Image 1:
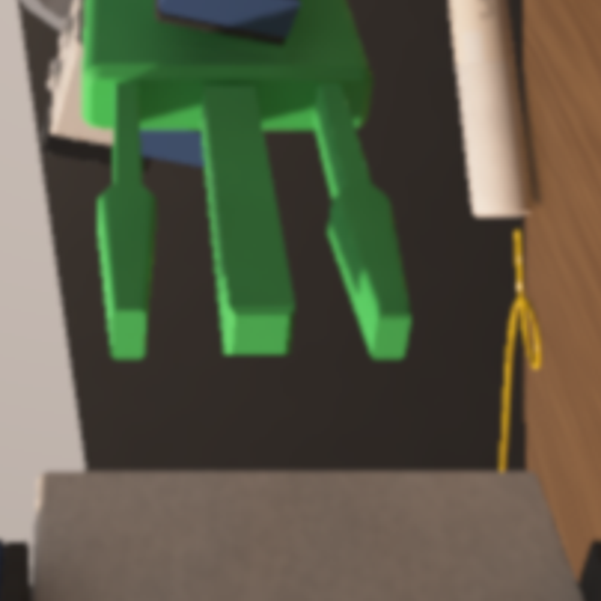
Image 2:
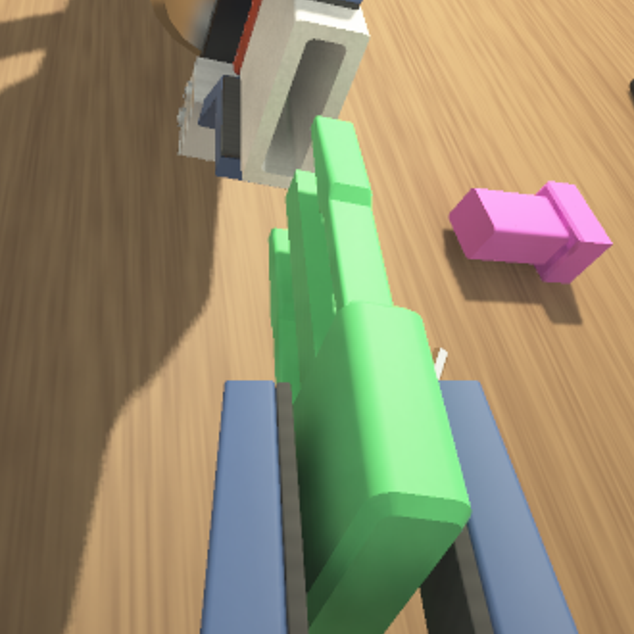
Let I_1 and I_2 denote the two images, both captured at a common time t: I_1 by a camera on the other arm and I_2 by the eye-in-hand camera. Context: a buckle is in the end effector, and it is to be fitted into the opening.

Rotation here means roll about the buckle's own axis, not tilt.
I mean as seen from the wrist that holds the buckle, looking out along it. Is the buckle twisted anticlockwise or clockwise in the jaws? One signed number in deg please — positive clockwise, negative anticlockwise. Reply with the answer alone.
13
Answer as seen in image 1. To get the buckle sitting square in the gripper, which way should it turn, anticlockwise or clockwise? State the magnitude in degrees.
13° clockwise
